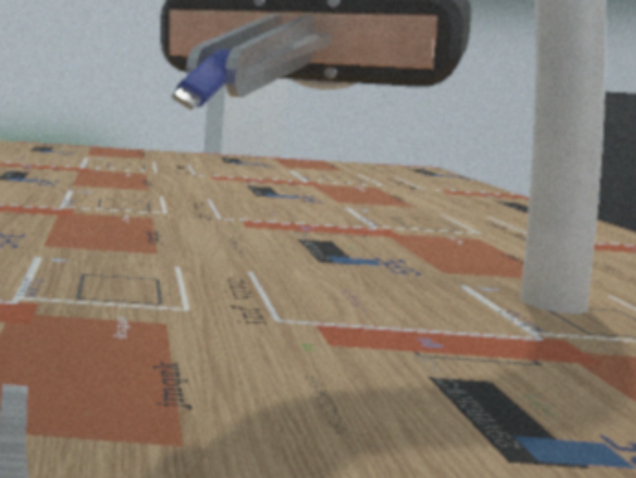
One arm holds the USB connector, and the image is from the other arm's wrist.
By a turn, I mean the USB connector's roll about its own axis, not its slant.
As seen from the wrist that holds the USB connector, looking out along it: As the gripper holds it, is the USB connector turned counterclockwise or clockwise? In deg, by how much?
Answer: counterclockwise, 29°
